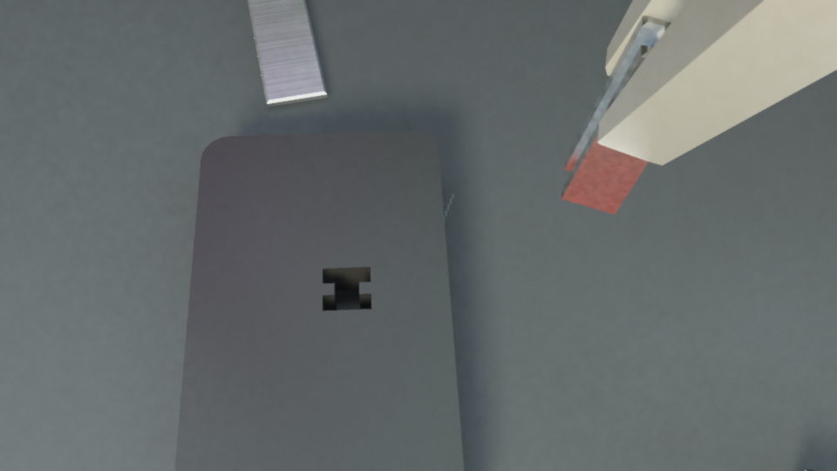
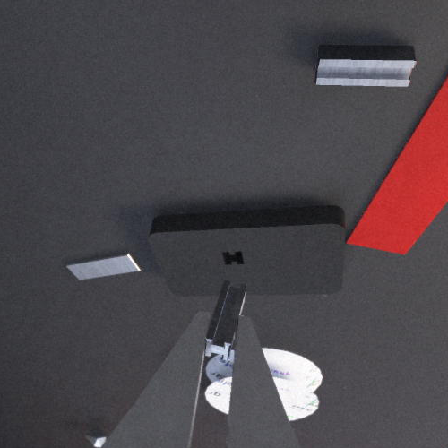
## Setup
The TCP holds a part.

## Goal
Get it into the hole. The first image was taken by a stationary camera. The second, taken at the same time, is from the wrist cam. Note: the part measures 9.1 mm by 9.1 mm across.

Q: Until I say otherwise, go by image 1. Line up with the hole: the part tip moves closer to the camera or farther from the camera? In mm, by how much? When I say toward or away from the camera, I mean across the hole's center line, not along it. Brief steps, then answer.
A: Image 1: leading end at (588, 188), hole at (346, 288)
Image 2: leading end at (234, 290), hole at (233, 258)
Let g be the gap along the axis, d the offset away from image 1's camera, and s the offset to the right in image 1
s ≈ 42.9 mm
In image 1 it looks 12.7 mm out along the axis: 0.49 g + 0.85 d - 0.18 s = 12.7
In image 2 it looks 12.3 mm out along the axis: 0.77 g + 0.05 d - 0.64 s = 12.3
Solving: g = 52.0 mm, d = -6.0 mm
Answer: Farther, 6.0 mm
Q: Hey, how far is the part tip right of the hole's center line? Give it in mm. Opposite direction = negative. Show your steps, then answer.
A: Leading end at (588, 188), hole at (346, 288)
Gap along the axis ≈ 51.7 mm
Pushed straight in, it lands at (546, 330)
Its miss has a component of 203.1 px right
Scale that way ≈ 4.73 px/mm
Offset = 203.1 / 4.73 = 42.9 mm
Answer: 42.9
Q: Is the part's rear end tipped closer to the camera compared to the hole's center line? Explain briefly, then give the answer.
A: Leading end at (588, 188)
10 mm back along its center line: (611, 148)
If it were straight, that would be at (599, 151)
The difference has a component of 5.2 px farther from the camera
At about 5.09 px/mm, that's 5.2 / 5.09 = 1.0 mm
Its rear end leans asin(1.0 / 10) = 6° that way, so its leading end points closer to the camera
Answer: No
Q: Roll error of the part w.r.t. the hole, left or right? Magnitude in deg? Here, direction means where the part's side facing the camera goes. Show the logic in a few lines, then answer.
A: Across its leading end, its midline runs from (565, 181) to (610, 195)
Matched to the hole, that would run from (565, 185) to (610, 190)
So it's rolled about 13° left
Answer: Left, 13 deg
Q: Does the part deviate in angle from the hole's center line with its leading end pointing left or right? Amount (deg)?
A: Left, 12 deg
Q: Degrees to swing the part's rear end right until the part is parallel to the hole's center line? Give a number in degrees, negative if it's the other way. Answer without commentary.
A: -12
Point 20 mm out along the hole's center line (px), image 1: (342, 238)
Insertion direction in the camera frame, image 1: [-0.02, 0.53, 0.84]
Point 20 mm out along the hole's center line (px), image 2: (229, 288)
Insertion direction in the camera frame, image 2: [0.13, -0.85, 0.51]
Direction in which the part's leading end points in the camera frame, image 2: [0.24, -0.71, 0.66]
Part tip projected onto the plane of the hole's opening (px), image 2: (245, 197)
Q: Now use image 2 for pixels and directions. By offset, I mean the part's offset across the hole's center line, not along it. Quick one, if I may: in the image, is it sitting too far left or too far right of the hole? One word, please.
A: right
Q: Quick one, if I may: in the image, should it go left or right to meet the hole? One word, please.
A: left
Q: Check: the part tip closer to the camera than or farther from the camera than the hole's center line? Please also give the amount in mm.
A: Closer, 43.2 mm
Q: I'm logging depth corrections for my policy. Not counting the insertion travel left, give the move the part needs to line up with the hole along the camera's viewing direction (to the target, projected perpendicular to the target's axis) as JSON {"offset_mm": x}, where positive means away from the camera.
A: {"offset_mm": 43.2}
